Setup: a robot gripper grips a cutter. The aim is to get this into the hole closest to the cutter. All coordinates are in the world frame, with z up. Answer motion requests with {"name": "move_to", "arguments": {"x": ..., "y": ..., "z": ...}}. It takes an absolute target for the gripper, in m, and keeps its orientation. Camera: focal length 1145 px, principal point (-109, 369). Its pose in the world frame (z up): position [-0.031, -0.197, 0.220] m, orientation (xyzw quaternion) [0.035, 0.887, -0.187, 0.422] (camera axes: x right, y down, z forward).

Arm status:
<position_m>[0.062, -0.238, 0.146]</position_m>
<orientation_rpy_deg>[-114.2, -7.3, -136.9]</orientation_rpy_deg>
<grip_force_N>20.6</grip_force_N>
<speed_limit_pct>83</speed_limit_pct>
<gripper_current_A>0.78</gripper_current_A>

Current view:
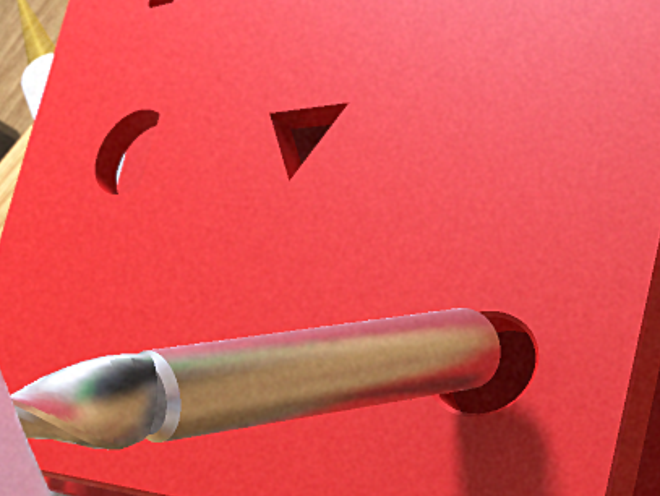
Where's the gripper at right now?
[0.062, -0.238, 0.146]
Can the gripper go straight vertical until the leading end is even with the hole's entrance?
{"name": "move_to", "arguments": {"x": 0.062, "y": -0.238, "z": 0.142}}
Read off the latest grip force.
20.6 N
